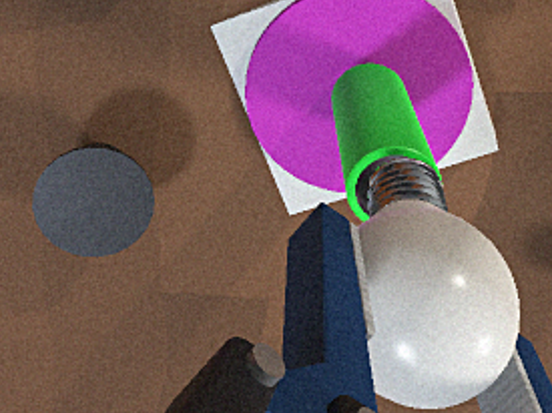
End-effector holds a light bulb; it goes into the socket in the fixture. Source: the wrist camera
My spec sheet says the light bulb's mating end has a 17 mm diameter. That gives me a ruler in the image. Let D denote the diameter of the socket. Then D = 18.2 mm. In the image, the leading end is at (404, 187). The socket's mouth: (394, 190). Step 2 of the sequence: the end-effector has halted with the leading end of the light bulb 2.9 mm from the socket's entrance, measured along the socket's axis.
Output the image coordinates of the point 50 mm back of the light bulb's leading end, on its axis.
(425, 355)
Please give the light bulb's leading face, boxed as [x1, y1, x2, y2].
[370, 158, 439, 215]
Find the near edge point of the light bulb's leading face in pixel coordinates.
(396, 159)
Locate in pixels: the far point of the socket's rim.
(403, 222)
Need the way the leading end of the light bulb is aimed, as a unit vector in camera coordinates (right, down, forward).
[0.13, -0.38, 0.91]
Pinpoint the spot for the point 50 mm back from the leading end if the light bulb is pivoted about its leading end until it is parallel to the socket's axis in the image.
(451, 339)
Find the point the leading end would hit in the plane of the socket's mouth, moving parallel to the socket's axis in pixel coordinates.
(402, 181)
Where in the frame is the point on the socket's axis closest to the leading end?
(396, 196)
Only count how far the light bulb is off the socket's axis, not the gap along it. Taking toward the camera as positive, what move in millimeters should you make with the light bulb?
-1.8 mm
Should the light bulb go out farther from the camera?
Yes
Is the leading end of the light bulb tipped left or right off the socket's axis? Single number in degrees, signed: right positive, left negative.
6
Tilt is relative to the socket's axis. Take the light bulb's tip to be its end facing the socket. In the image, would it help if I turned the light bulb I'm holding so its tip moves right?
No
